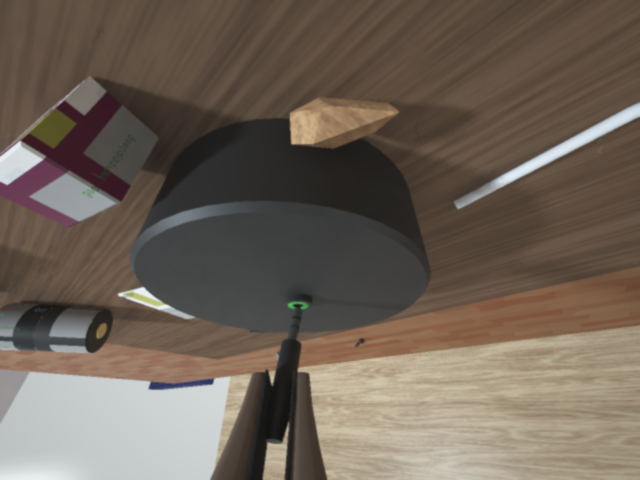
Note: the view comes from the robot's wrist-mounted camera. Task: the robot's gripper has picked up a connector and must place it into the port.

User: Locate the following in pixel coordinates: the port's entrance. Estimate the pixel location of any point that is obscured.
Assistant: (298, 305)

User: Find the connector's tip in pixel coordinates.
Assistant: (298, 308)

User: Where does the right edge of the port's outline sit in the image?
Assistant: (303, 305)

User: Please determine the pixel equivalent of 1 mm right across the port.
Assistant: 2.6

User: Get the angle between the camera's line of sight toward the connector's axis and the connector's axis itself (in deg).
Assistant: 55°

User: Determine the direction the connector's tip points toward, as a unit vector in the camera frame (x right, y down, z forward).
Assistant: [0.09, -0.63, 0.77]

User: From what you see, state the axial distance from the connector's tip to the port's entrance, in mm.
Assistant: 1.8 mm

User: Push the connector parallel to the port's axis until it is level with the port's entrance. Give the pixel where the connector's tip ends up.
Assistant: (298, 304)

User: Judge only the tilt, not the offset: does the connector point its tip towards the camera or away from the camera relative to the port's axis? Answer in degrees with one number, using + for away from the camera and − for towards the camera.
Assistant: +16

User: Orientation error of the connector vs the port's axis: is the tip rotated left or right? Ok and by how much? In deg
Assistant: right, 6°
